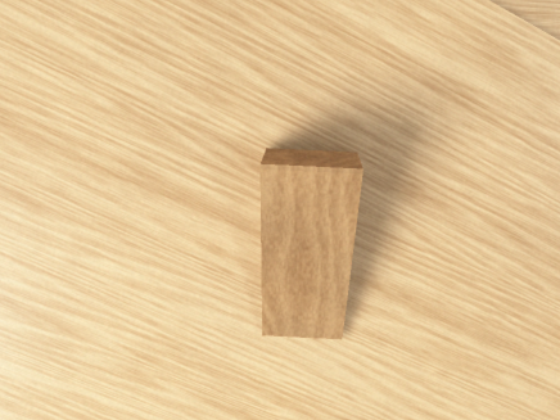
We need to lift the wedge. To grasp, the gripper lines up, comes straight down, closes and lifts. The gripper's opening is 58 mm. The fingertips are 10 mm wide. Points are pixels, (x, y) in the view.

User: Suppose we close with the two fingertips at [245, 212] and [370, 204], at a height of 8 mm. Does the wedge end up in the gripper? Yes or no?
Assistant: Yes
